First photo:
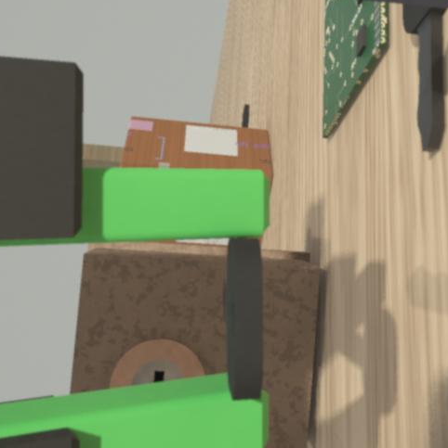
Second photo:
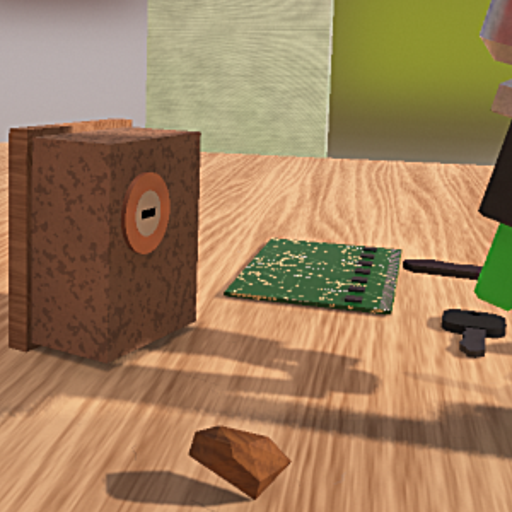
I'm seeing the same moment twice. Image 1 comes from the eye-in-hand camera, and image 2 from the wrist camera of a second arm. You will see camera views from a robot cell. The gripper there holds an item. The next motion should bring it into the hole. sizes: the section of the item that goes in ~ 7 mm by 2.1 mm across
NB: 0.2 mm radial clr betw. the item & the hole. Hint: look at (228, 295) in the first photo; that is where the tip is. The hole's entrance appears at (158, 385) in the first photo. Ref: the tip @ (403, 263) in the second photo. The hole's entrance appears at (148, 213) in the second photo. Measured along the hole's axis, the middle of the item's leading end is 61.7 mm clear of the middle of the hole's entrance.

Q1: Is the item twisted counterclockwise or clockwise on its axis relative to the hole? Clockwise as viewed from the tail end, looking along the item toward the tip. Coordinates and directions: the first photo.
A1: counterclockwise

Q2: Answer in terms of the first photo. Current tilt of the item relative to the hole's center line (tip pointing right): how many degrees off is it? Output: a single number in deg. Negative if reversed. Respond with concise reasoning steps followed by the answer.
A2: Tip at (228, 295)
30 mm back along its center line: (241, 312)
If it were straight, that would be at (246, 325)
The difference has a component of 4.7 px left
At about 8.0 px/mm, that's 4.7 / 8.0 = 0.6 mm
Its tail end leans asin(0.6 / 30) = 1° that way, so its tip points right
So: 1

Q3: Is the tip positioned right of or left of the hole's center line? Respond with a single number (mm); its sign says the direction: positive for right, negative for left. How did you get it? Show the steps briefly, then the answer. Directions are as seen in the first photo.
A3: Tip at (228, 295), hole at (158, 385)
Gap along the axis ≈ 61.7 mm
Pushed straight in, it lands at (211, 266)
Its miss has a component of 51.8 px right
Scale that way ≈ 4.06 px/mm
Offset = 51.8 / 4.06 = 12.8 mm
So: 12.8

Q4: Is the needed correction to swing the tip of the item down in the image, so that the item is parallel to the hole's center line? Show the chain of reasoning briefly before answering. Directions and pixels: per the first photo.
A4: Tip at (228, 295)
30 mm back along its center line: (241, 312)
If it were straight, that would be at (246, 325)
The difference has a component of 12.7 px up in the image
At about 8.02 px/mm, that's 12.7 / 8.02 = 1.6 mm
Its tail end leans asin(1.6 / 30) = 3° that way, so its tip points down in the image
So: no

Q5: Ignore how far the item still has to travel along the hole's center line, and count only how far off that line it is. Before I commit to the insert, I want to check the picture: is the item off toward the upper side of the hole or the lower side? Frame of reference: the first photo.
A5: It's off toward the upper side in the picture.

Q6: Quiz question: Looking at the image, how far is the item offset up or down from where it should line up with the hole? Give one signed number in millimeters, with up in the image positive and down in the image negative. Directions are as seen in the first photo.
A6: +29.5 mm

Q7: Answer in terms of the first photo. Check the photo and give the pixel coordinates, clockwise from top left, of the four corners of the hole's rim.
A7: (154, 370), (164, 370), (162, 401), (151, 401)

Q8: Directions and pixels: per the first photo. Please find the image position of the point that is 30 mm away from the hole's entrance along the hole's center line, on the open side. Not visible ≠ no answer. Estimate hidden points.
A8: (154, 422)

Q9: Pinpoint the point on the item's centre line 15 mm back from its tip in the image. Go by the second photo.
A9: (464, 270)

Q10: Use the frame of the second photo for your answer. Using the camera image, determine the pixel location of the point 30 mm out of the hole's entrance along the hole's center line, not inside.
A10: (245, 227)

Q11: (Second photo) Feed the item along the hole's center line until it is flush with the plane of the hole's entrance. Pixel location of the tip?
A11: (200, 233)

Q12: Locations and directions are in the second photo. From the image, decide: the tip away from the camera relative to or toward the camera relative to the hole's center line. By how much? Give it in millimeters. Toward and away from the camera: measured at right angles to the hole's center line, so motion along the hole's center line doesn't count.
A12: away, 32.0 mm

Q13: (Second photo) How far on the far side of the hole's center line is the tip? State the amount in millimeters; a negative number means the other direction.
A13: 32.0
